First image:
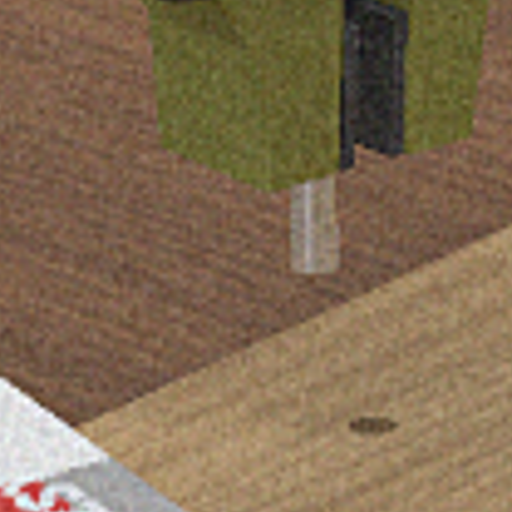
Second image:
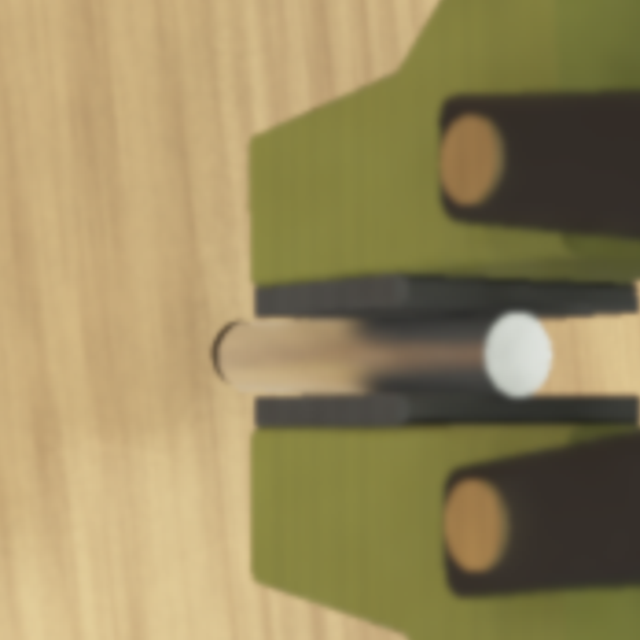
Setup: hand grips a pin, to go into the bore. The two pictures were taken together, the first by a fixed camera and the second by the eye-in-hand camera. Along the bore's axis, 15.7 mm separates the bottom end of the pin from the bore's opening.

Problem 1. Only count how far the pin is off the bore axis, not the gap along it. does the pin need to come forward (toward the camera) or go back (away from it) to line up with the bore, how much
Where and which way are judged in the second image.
back, 9 mm

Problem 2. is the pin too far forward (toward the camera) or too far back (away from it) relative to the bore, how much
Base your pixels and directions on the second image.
too far forward, 9 mm

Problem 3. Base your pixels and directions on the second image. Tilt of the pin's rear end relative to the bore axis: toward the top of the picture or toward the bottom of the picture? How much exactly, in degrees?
Up, 1°

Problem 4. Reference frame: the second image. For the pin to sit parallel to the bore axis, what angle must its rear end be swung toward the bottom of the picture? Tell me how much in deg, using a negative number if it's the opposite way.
1

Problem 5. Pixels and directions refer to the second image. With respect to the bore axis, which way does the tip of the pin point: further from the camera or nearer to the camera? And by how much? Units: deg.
0°
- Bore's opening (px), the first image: [372, 425]
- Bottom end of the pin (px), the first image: [314, 266]
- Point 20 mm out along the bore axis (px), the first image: [367, 248]
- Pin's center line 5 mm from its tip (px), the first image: [313, 221]
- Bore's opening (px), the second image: [239, 353]
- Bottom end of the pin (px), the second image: [247, 356]
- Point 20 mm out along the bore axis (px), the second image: [385, 359]
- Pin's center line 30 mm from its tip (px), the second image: [515, 354]
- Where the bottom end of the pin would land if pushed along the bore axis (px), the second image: [141, 352]
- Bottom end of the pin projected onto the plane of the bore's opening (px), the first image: [318, 404]

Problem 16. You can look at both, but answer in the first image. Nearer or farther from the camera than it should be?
farther

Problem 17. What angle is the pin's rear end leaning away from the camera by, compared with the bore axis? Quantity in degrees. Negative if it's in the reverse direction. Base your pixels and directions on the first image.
1
